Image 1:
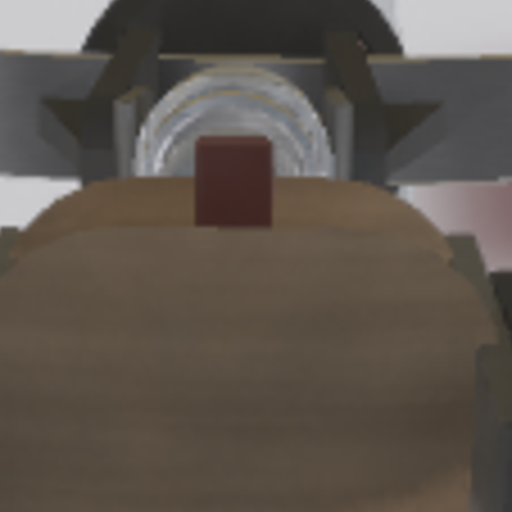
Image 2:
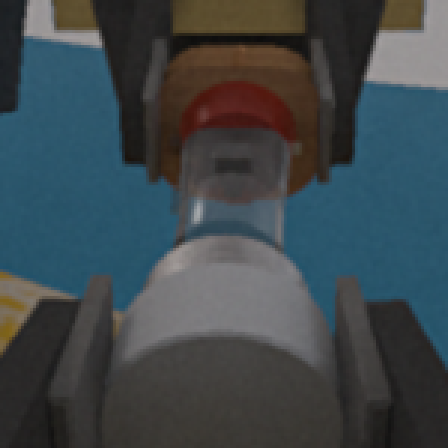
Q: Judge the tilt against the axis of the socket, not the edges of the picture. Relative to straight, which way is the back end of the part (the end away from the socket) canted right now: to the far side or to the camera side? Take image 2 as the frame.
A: Camera side

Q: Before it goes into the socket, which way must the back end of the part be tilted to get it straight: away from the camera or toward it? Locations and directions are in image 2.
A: The back end must be tilted 7° away from the camera.
